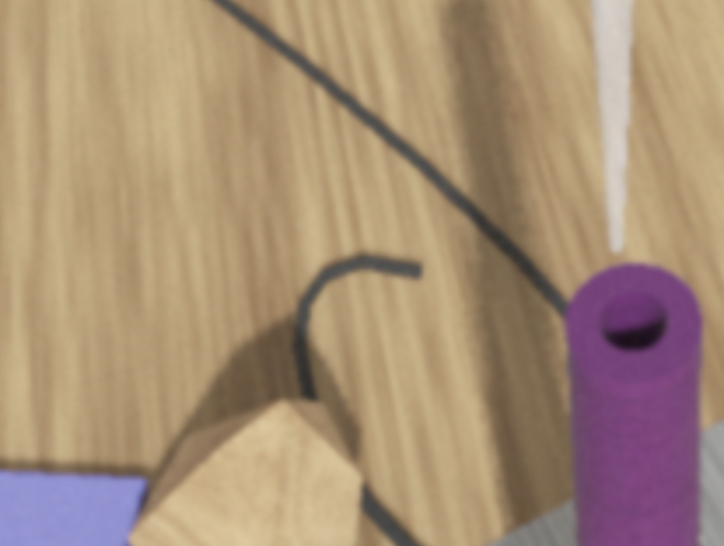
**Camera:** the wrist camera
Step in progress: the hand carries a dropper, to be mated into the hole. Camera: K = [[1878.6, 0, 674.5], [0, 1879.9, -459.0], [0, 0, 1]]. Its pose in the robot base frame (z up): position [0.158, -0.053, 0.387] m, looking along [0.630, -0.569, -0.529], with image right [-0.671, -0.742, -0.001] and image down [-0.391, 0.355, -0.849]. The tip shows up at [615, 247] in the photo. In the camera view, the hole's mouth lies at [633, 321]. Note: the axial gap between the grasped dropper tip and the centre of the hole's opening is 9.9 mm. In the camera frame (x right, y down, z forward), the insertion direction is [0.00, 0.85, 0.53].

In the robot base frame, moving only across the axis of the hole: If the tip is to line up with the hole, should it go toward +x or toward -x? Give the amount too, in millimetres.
-x, 1.2 mm

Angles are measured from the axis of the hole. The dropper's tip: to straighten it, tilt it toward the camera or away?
Away, by 6°.

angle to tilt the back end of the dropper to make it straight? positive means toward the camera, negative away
+6°

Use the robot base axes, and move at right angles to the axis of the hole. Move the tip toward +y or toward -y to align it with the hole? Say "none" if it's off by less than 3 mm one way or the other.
none

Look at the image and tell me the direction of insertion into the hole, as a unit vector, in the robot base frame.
[0.00, 0.00, -1.00]

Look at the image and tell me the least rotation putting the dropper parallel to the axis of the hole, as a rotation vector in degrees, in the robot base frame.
[-4, -4, 0]

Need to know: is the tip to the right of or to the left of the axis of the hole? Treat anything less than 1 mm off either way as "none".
Left

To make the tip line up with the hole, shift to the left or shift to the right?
Right

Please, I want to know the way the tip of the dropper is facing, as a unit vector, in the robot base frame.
[-0.08, 0.07, -0.99]

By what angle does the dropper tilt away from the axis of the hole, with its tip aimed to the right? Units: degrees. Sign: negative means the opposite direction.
0

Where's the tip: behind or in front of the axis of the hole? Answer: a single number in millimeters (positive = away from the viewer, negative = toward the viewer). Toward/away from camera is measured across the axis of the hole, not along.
0.3
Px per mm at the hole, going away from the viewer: 9.7
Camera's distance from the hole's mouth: 18.4 cm
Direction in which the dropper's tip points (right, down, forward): [0.00, 0.90, 0.43]
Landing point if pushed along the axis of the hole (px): [617, 318]
